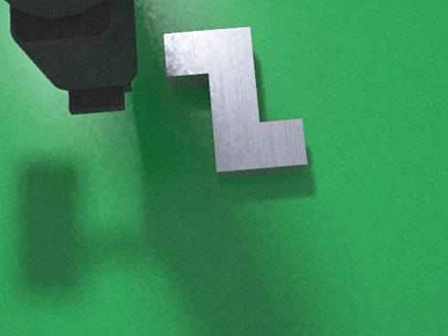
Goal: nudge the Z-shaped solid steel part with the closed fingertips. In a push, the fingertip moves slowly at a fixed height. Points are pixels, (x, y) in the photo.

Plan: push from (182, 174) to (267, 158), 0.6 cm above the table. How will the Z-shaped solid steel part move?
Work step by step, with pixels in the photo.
In the photo, it goes mostly right.
The center of mass is at (233, 104). Projected to the push's height, it's at (234, 108).
The push's line passes below the center of mass.
Pushing right, below the center of mass, turns it counterclockwise.
Answer: It slides, and turns counterclockwise by about 35° (seen from above).
